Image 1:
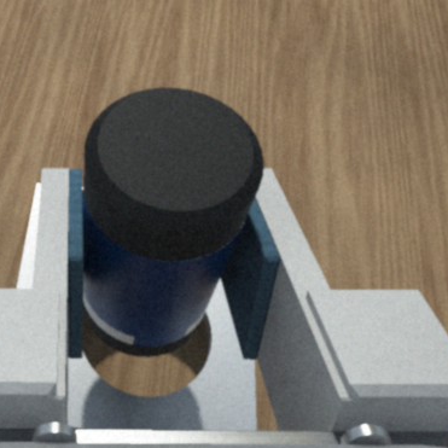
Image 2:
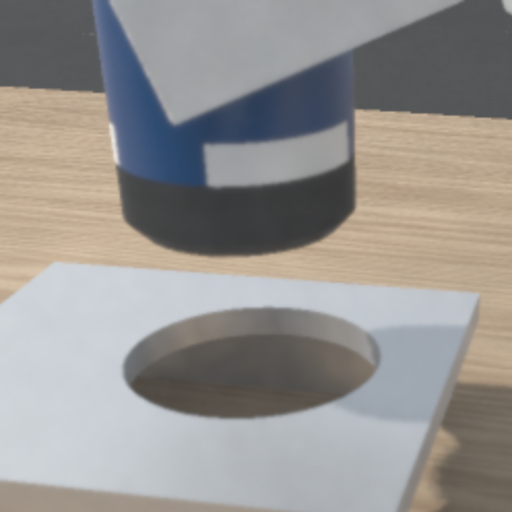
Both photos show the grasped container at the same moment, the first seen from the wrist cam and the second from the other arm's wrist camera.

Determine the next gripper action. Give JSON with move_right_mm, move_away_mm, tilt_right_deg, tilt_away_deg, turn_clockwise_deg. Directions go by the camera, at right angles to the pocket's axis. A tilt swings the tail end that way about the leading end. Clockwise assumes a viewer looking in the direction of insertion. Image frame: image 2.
{"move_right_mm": -0.1, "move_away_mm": 2.8, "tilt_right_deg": 0, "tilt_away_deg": 0, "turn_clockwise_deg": 0}
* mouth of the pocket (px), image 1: (145, 330)
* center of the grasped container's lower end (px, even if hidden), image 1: (141, 301)
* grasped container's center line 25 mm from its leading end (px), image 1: (152, 247)
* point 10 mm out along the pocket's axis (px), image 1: (149, 314)
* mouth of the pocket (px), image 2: (252, 357)
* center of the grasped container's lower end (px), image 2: (242, 222)
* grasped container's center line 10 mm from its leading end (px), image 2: (235, 136)
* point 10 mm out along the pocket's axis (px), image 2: (246, 284)
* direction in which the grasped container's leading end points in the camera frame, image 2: [0.00, 0.84, 0.54]
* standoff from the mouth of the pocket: 19.0 mm
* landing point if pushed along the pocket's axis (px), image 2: (254, 367)
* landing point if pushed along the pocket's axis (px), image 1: (134, 332)
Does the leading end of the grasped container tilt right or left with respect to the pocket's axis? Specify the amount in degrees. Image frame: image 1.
0°
